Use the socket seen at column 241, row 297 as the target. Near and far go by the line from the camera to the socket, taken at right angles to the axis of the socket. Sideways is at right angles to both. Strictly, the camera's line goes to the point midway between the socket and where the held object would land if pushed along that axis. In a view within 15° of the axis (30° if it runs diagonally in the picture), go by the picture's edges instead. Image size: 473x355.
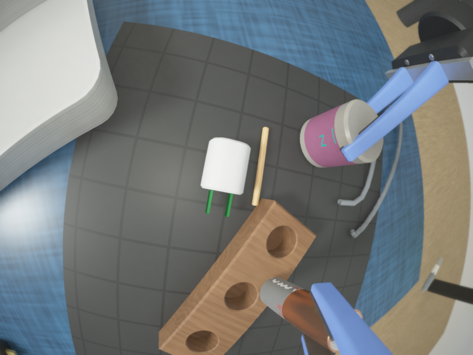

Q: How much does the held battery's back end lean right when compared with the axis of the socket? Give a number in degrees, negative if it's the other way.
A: 6
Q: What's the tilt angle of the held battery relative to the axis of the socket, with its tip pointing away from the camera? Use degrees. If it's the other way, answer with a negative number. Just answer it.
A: 8
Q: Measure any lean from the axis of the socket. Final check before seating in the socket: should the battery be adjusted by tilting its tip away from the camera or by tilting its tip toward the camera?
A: It should be adjusted by tilting its tip 8° toward the camera.
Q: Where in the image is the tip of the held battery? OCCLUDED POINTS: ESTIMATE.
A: [273, 291]
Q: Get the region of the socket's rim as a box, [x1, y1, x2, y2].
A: [225, 282, 257, 310]
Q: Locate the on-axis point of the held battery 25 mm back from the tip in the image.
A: [292, 302]
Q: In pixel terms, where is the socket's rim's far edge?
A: [250, 306]
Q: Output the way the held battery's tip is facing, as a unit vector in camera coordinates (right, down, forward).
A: [-0.29, 0.21, 0.93]
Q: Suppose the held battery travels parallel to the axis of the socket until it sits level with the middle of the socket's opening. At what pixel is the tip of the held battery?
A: [272, 290]
